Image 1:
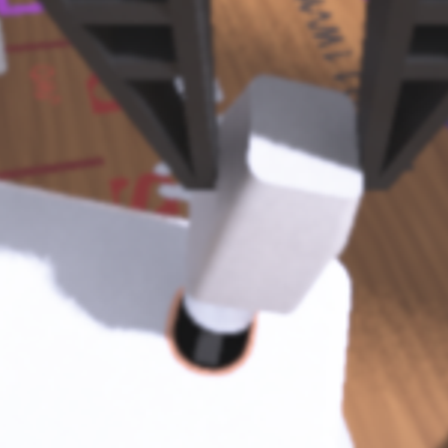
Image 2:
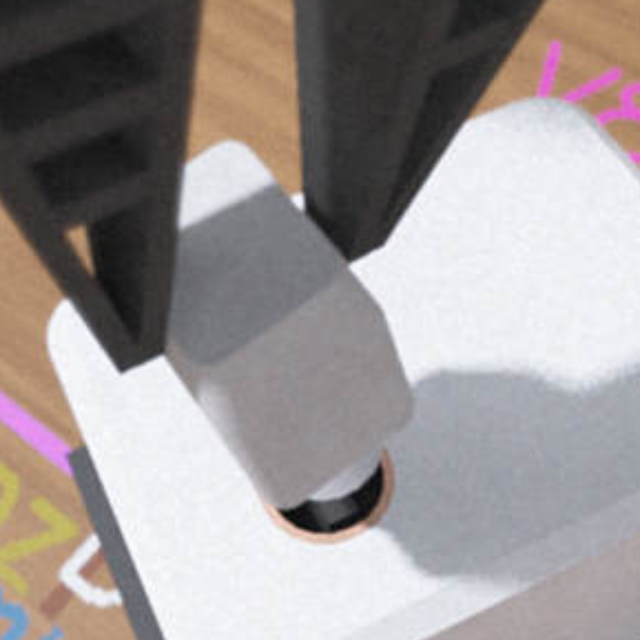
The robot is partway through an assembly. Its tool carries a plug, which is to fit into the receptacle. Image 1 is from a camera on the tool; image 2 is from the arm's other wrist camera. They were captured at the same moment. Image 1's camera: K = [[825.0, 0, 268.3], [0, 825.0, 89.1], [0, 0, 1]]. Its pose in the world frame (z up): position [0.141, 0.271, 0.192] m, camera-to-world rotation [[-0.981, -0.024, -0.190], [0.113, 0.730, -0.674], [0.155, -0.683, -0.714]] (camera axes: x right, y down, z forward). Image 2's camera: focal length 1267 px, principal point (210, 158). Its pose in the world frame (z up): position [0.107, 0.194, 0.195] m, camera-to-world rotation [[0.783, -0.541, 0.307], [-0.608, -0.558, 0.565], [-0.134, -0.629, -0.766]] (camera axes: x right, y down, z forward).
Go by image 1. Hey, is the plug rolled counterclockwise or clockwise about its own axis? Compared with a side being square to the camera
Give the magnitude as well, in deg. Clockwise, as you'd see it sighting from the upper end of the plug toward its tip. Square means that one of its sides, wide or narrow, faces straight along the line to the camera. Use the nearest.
counterclockwise, 22.9 degrees
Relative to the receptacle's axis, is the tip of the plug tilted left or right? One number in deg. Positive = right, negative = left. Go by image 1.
-8.9
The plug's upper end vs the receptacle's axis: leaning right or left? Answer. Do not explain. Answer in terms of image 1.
right
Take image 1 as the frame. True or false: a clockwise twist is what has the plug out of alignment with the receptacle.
False
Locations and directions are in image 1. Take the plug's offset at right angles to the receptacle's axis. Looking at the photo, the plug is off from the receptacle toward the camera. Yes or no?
No
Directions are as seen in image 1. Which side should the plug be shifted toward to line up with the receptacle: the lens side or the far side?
the lens side
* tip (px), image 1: (221, 287)
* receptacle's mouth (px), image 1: (213, 324)
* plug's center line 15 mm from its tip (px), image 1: (265, 205)
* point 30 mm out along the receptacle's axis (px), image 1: (252, 148)
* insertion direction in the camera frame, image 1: [-0.16, 0.68, 0.71]
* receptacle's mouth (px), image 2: (317, 465)
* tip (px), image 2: (316, 432)
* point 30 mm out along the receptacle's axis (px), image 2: (279, 221)
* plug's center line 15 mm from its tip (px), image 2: (265, 335)
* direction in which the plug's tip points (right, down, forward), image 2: [0.27, 0.55, 0.79]
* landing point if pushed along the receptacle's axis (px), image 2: (322, 473)
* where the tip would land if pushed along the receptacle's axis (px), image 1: (214, 318)
